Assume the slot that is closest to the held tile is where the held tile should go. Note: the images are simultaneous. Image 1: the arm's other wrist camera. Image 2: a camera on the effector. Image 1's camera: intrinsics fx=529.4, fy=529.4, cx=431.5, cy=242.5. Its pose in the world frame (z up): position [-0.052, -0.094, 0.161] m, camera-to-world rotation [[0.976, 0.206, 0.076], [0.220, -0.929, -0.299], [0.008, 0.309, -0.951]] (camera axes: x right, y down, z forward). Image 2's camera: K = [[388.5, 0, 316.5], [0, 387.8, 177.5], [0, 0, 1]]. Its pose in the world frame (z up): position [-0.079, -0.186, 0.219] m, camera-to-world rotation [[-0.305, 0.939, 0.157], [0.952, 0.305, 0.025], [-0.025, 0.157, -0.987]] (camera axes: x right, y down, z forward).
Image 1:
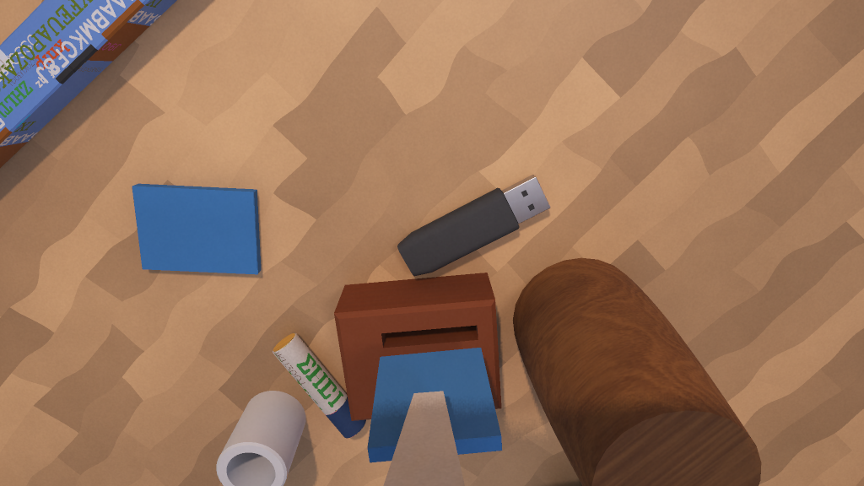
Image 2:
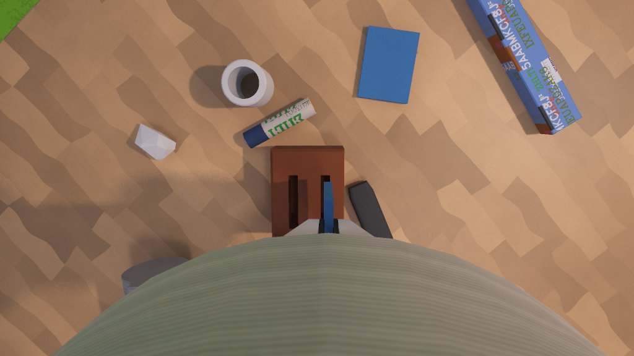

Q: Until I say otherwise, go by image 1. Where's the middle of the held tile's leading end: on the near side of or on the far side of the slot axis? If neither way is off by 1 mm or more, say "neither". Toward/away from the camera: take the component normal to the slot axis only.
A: near side
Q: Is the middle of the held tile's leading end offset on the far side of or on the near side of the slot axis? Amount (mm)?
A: near side, 1.3 mm
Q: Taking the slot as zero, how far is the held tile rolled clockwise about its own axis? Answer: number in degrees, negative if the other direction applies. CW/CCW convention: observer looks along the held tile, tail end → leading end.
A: 0
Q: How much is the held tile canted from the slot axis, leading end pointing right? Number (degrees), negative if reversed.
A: -1
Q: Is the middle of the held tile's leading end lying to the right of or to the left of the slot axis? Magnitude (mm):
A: right, 0.3 mm
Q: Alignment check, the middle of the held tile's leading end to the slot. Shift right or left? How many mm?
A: left, 0.3 mm
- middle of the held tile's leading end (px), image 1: [431, 357]
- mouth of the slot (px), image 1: [429, 336]
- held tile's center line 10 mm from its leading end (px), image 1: [431, 376]
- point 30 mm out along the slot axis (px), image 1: [430, 390]
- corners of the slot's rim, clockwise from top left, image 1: [381, 333], [477, 325], [478, 339], [383, 348]
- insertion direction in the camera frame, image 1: [-0.01, -0.31, 0.95]
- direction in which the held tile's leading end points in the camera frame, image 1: [-0.02, -0.30, 0.95]
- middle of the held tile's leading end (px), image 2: [327, 209]
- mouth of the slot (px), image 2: [325, 202]
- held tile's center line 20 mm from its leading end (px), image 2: [328, 220]
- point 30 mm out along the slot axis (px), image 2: [325, 216]
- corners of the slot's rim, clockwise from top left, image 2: [320, 175], [330, 175], [329, 229], [320, 229]
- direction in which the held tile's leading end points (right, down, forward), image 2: [0.01, -0.17, 0.98]
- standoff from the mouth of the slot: 15.3 mm
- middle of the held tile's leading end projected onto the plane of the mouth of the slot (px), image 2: [327, 203]
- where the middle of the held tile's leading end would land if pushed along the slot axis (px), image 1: [430, 333]
